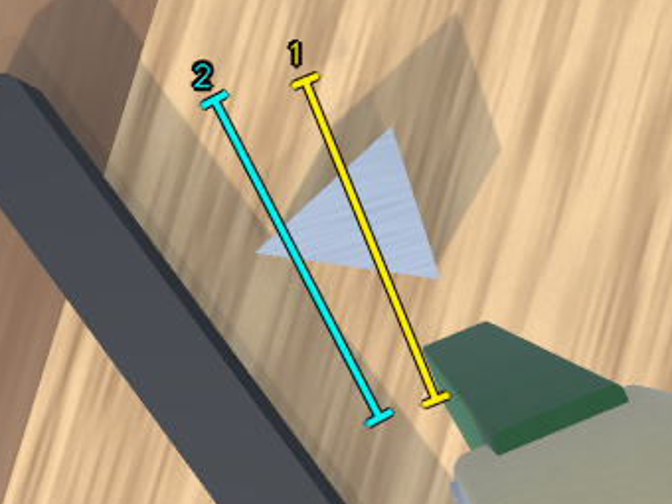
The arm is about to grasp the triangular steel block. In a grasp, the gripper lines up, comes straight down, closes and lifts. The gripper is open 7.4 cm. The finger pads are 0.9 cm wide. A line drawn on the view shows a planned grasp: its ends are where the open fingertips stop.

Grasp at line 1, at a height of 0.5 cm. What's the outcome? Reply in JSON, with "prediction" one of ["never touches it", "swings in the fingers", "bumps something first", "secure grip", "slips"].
{"prediction": "secure grip"}
